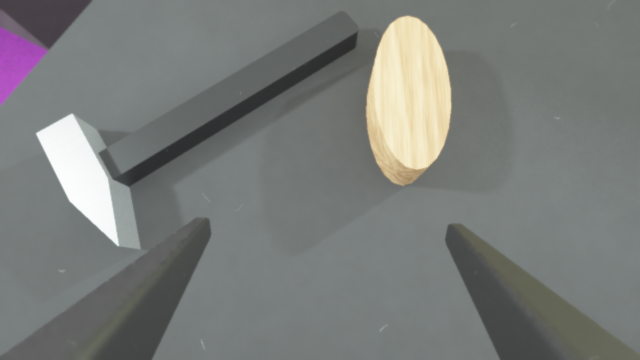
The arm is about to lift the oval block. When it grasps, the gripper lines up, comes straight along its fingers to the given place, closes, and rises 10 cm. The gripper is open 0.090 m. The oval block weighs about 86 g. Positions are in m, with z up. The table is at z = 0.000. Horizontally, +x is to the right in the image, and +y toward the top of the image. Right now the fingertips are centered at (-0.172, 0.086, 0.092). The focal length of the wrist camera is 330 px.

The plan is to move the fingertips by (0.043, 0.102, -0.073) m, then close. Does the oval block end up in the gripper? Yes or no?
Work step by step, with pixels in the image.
Open fingertips: (321, 92) and (454, 95)
Their height above the table: 0.019 m
Way in: clear.
The fingers overlap it by 0.025 m from their tips.
Width at the pads: 0.047 m
Once gripped, the pads press on it head-on.
Weight: about 86 g
Center of mass: (405, 101)
The pads can hold that.
Answer: Yes

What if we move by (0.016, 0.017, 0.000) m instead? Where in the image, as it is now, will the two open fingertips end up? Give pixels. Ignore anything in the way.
(254, 183) and (482, 189)

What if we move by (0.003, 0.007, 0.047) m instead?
(167, 171) and (523, 179)

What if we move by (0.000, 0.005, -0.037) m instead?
(235, 228) and (418, 232)

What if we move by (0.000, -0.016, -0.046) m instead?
(236, 271) and (416, 276)

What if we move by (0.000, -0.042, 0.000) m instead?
(199, 345) and (459, 353)

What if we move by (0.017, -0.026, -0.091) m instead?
(280, 289) and (424, 293)
